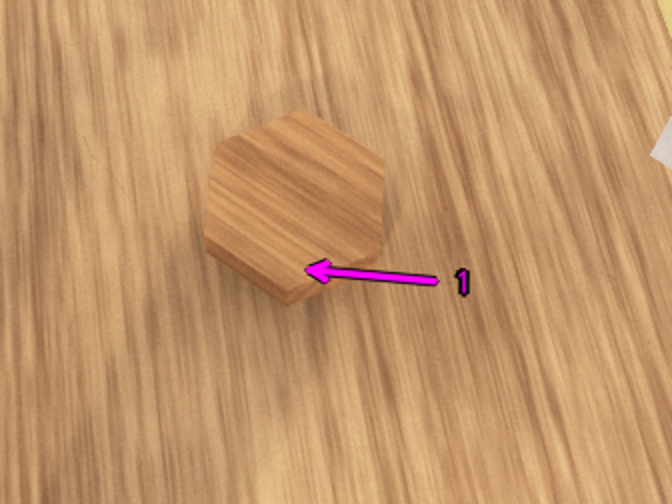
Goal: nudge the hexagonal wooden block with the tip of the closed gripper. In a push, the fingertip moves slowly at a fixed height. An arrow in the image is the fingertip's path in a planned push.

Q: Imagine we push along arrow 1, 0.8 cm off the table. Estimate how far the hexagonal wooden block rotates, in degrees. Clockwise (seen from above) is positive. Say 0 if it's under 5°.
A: 26
